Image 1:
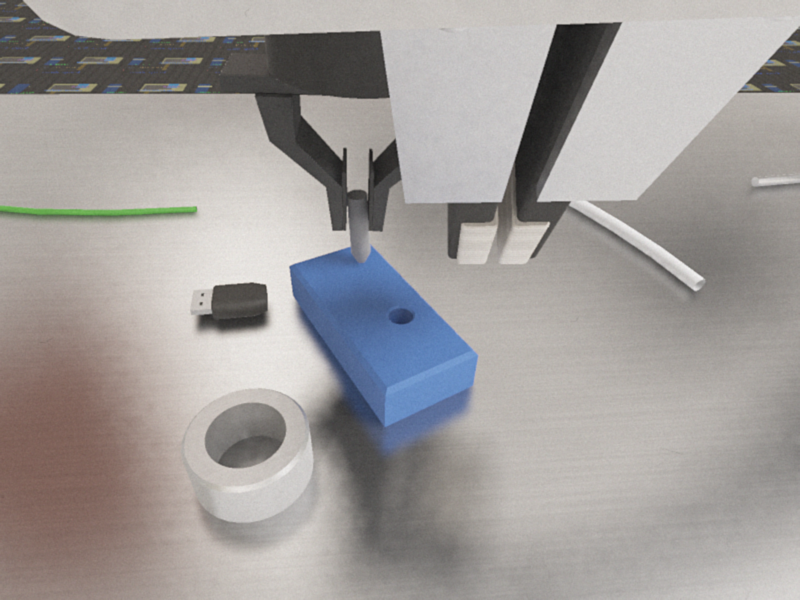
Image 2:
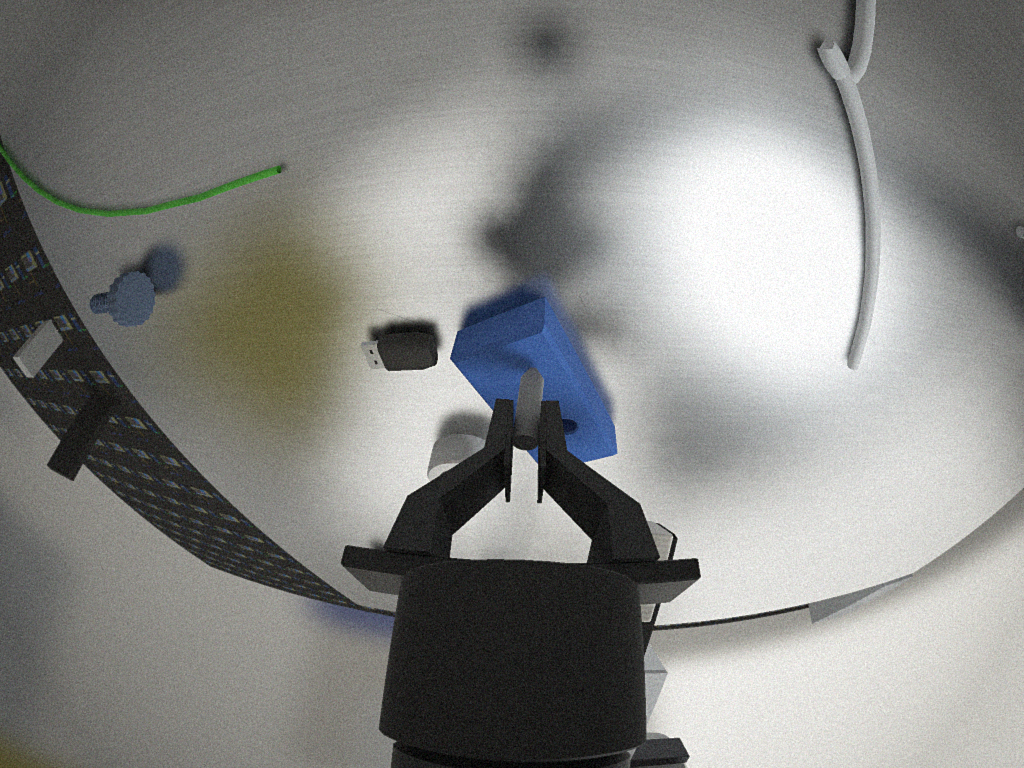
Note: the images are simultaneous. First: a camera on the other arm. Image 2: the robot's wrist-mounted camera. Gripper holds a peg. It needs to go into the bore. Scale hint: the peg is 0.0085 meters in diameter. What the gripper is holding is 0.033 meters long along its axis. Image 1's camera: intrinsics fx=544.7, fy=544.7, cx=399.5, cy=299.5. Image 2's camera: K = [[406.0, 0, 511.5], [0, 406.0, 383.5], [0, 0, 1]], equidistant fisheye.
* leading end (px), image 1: (361, 260)
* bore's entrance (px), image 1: (400, 314)
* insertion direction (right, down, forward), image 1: [-0.03, 0.77, 0.64]
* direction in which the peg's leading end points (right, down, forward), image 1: [0.01, 0.76, 0.65]
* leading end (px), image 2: (533, 370)
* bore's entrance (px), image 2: (565, 427)
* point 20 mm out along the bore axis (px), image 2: (566, 465)
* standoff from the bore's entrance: 1 mm
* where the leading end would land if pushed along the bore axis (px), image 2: (533, 368)
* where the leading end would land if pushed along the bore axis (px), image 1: (361, 263)

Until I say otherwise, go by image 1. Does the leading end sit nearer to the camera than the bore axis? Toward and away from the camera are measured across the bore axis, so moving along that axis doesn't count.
no

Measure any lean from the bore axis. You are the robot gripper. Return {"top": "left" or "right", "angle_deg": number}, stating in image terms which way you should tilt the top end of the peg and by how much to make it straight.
{"top": "right", "angle_deg": 2}
